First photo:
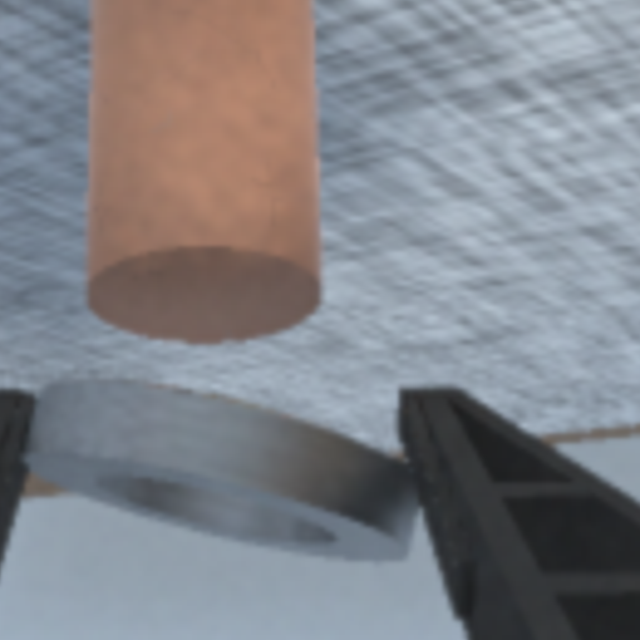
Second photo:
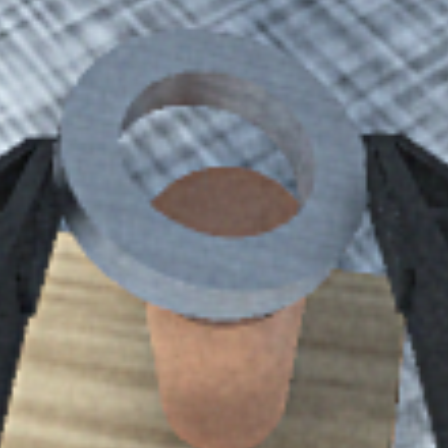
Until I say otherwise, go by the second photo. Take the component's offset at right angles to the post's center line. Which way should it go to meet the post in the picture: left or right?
Right
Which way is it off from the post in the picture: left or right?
Left
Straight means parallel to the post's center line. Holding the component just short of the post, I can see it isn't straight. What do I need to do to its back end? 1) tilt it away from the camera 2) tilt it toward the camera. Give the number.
2
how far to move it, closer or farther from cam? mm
closer, 1.8 mm
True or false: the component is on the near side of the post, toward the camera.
False
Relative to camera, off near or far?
Far
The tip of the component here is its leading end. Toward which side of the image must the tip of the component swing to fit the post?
Right
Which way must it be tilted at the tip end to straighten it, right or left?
right
